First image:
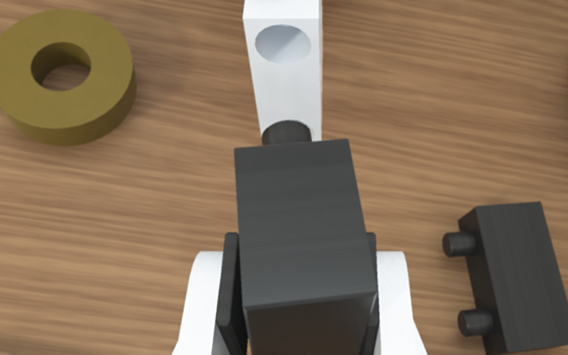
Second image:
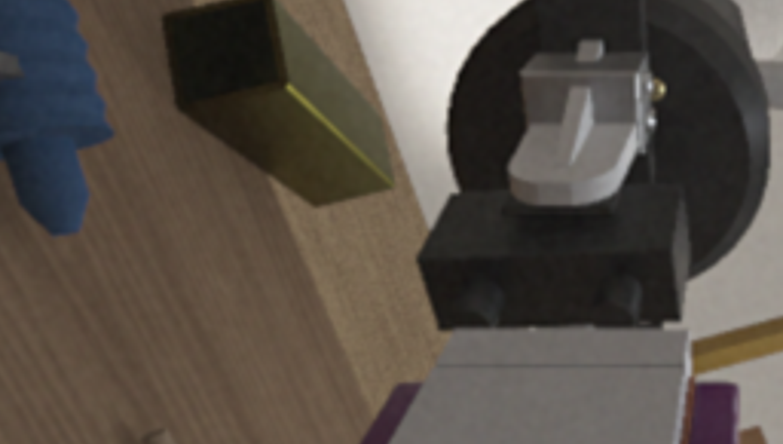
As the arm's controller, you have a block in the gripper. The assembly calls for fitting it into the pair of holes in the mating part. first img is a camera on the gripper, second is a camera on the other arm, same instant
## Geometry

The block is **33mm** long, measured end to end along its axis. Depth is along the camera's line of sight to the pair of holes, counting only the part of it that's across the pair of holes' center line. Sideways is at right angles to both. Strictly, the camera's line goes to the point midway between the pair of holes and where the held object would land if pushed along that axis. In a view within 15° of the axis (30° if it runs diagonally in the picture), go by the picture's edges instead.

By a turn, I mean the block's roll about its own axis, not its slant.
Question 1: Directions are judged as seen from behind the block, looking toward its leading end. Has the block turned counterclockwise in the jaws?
No
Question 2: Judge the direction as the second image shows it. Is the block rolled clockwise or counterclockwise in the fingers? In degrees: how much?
Counterclockwise, 3 degrees
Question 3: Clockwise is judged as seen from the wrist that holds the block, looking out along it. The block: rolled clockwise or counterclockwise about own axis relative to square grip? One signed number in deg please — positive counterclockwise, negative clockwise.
-3
